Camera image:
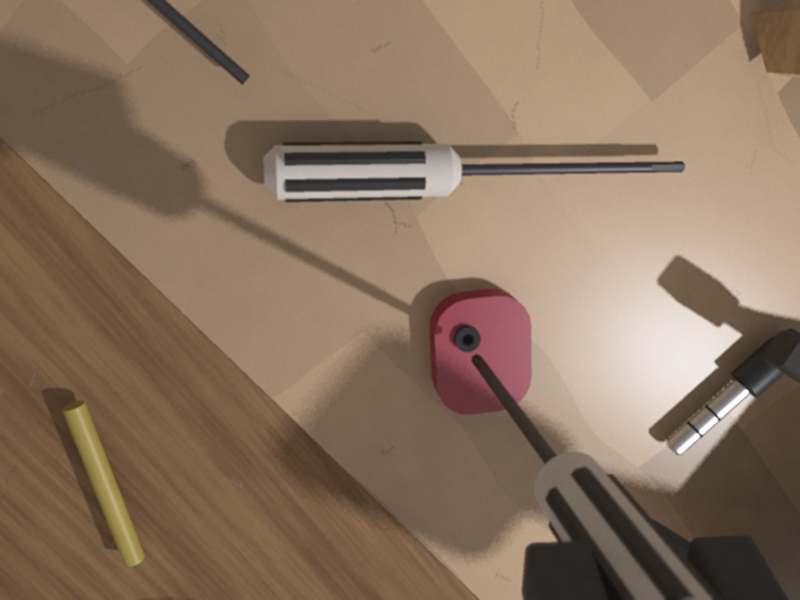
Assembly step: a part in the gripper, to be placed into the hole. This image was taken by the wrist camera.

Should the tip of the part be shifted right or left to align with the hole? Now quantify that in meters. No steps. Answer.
0.000 m
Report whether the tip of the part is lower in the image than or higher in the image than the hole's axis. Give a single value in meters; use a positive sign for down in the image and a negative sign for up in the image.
0.002
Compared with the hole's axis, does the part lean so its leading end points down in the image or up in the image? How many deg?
0°
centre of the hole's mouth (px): (468, 340)
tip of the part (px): (476, 358)
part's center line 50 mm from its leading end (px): (538, 442)
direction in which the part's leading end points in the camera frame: [-0.17, -0.28, 0.94]
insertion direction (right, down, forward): [-0.17, -0.28, 0.94]
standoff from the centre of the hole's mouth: 0.009 m
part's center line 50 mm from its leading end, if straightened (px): (538, 442)
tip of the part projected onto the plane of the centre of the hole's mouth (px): (467, 347)
